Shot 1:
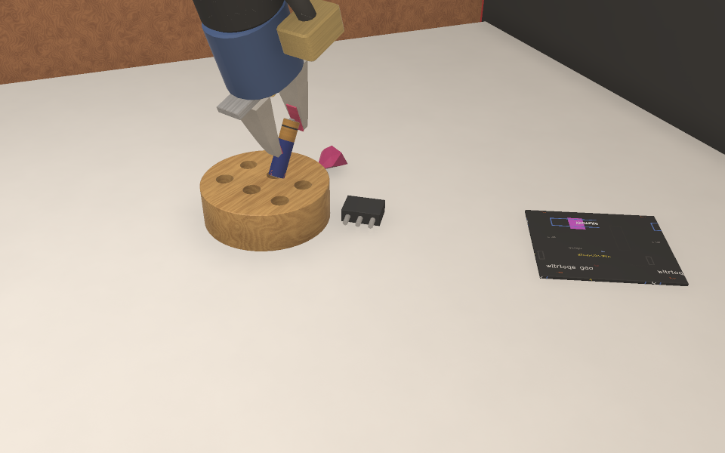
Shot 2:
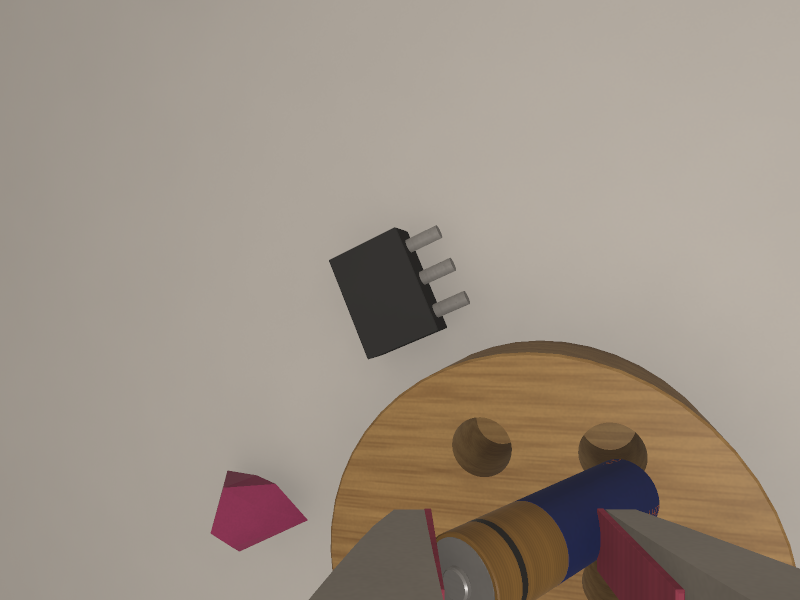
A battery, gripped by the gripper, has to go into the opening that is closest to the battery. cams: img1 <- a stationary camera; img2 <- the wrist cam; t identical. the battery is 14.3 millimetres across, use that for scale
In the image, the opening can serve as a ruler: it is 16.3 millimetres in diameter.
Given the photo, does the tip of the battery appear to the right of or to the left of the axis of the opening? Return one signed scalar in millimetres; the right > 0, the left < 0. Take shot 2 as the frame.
1.5
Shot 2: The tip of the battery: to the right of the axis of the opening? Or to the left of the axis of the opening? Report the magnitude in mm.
right, 1.5 mm
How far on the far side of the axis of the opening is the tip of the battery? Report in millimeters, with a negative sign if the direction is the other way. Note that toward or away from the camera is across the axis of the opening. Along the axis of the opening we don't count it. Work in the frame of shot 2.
1.1
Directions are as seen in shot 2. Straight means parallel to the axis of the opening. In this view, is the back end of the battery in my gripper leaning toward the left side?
Yes
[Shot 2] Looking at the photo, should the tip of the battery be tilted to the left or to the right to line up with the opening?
To the left.
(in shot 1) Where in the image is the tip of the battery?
[276, 176]
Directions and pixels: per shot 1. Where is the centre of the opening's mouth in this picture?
[279, 200]
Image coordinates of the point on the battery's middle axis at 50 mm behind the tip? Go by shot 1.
[291, 120]
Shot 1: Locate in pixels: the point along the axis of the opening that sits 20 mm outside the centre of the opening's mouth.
[278, 181]
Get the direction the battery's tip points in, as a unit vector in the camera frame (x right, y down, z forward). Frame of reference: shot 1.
[-0.28, 0.95, 0.14]
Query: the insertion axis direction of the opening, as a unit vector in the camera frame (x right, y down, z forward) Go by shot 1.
[-0.02, 0.82, 0.57]
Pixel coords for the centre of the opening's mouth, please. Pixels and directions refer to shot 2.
[612, 454]
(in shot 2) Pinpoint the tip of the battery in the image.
[625, 493]
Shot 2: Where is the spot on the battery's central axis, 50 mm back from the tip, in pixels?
[459, 582]
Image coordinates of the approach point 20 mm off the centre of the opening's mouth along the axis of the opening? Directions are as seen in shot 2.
[615, 480]
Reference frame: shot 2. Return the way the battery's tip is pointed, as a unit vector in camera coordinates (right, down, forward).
[0.76, -0.04, 0.65]
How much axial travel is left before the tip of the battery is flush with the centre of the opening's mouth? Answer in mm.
25.2 mm
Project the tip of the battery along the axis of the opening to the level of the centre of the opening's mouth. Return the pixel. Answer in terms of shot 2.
[619, 458]
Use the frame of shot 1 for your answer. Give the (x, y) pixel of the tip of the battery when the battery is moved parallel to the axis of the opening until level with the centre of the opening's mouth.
[278, 201]
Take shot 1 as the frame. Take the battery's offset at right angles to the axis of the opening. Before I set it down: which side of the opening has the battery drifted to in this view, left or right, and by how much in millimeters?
Left, 1.7 millimeters
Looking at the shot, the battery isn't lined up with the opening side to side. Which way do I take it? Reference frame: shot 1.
Right
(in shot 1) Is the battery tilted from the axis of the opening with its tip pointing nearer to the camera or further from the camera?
nearer
